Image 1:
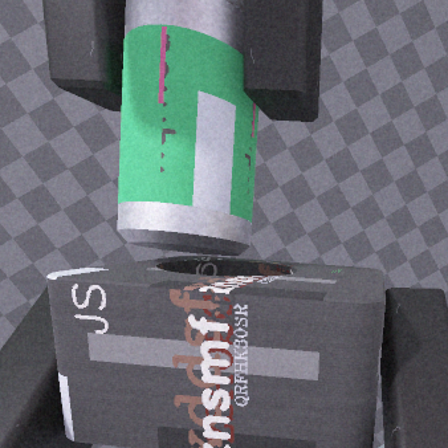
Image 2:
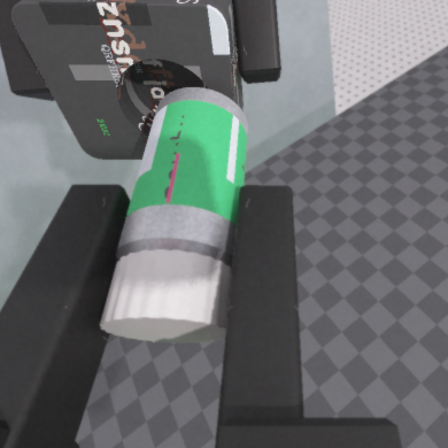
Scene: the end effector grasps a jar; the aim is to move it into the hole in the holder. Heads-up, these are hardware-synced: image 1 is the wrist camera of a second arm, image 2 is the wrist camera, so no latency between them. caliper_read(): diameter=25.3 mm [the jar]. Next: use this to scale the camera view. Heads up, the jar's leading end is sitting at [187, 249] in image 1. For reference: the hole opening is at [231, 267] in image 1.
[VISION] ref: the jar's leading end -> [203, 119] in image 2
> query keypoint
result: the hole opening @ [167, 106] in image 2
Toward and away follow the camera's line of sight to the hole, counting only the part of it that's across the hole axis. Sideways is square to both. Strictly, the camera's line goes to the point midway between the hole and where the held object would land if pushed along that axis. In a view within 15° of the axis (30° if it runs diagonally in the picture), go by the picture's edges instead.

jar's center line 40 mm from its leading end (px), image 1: [197, 51]
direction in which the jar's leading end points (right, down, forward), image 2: [0.00, -0.85, 0.53]
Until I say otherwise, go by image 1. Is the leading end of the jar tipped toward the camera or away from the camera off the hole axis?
toward
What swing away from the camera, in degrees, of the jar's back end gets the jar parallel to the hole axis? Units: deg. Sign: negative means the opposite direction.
-8
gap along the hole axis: 3 mm
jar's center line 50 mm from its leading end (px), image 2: [174, 291]
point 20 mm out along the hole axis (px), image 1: [230, 163]
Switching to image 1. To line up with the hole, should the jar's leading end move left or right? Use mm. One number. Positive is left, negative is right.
-8
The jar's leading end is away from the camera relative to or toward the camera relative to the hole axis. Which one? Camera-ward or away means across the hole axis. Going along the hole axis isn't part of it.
away
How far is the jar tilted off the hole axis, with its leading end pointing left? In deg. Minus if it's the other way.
4
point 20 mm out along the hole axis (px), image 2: [150, 151]
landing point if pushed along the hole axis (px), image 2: [205, 113]
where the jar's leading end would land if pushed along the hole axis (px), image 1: [187, 262]
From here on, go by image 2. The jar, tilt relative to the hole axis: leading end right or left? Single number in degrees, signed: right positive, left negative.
-4
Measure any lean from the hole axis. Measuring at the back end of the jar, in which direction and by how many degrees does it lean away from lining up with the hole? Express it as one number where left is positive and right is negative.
-4°
